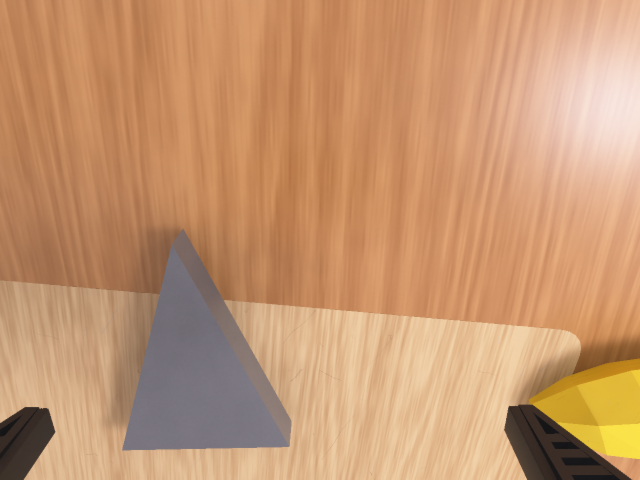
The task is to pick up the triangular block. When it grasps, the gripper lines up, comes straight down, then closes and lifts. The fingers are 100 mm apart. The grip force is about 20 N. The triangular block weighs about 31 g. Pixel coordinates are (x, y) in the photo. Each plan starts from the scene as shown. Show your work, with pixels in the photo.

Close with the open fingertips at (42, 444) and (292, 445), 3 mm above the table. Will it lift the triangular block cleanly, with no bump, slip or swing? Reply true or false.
Way in: clear.
Between the pads: nothing. They close 5 mm to the side of it.
Answer: false

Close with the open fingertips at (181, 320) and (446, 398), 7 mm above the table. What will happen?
Way in: a finger hits the triangular block at (173, 337).
Answer: A finger hits the triangular block on the way in.
